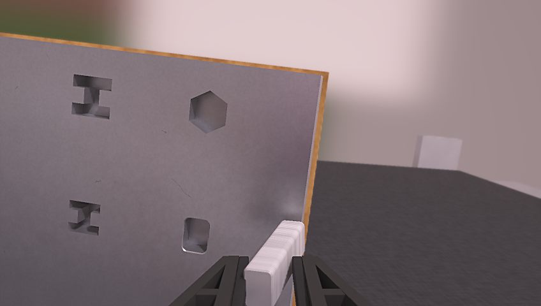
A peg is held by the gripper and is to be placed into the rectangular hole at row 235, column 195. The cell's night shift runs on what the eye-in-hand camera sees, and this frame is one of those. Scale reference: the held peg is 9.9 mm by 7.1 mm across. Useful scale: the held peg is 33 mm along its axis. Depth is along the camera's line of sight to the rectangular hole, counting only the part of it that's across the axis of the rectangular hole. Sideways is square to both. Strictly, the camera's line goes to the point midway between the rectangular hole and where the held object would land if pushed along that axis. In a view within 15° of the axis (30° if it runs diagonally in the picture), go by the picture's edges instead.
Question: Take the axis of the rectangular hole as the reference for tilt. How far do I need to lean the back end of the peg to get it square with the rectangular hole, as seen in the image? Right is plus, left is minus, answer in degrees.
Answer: 6°
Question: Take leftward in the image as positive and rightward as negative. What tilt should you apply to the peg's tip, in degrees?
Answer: 6°
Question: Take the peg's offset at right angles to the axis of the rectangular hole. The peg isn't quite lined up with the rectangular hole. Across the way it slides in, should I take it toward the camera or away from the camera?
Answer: away
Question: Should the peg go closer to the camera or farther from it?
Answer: Farther
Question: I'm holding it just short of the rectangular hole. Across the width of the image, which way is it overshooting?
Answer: To the right.
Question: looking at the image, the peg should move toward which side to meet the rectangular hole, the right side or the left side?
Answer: the left side
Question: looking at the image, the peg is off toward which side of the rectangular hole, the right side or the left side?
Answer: the right side
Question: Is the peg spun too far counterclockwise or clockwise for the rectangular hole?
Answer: Counterclockwise
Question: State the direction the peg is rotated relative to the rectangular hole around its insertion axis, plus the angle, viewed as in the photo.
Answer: counterclockwise, 7°
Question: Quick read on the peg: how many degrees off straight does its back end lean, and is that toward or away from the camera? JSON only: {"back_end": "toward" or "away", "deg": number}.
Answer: {"back_end": "away", "deg": 8}
